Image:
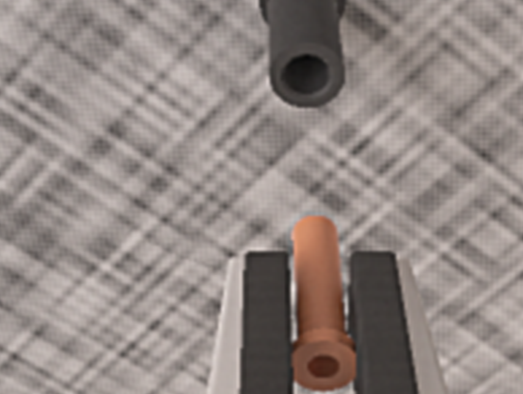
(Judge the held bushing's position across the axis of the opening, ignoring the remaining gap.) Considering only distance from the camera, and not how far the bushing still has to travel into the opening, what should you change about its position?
Move it closer to the camera

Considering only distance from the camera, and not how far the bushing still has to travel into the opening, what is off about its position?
It is too far from the camera

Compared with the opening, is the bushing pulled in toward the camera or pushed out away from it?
Pushed out
